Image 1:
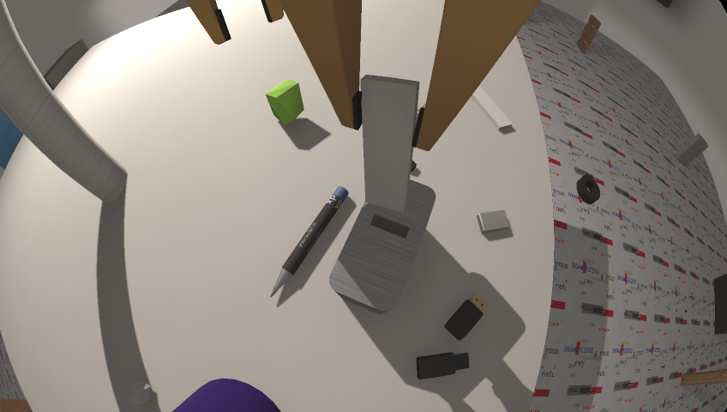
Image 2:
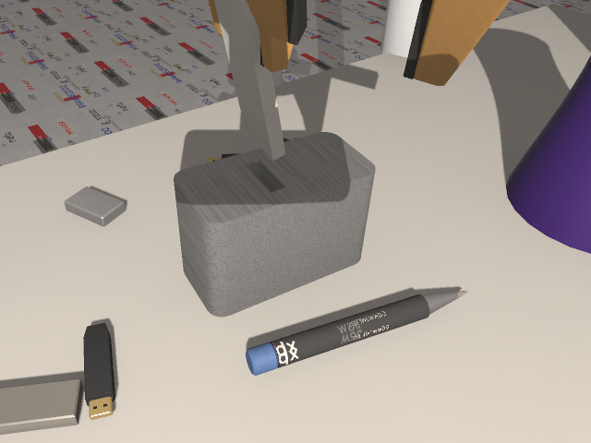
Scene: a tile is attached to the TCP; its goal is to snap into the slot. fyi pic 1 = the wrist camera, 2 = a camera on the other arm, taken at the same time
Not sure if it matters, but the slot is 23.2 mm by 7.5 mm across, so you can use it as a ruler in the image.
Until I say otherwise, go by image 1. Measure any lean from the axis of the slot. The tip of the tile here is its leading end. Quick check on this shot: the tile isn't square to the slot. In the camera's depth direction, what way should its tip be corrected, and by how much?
Away from the camera, 16.1°
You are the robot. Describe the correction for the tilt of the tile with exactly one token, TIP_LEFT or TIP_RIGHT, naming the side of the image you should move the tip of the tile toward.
TIP_LEFT
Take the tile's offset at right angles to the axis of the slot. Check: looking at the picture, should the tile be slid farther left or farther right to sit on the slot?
Farther right
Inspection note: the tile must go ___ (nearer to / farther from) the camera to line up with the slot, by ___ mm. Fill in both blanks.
Nearer to, 4.3 mm
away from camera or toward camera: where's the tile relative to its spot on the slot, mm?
away from camera, 4.3 mm
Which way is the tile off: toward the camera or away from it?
Away from the camera, 4.3 mm.
